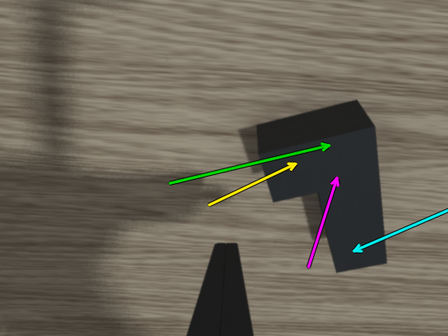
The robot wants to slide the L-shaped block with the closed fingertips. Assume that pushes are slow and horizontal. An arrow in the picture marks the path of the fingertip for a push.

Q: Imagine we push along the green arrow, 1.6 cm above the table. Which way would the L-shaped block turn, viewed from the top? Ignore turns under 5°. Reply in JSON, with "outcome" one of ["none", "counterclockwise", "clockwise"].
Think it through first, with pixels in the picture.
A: The push goes from (170, 183) to (328, 145).
In the picture, it goes mostly right.
The center of mass is at (334, 185).
The push's line passes above the center of mass.
Pushing right, above the center of mass, turns it clockwise.
Answer: {"outcome": "clockwise"}
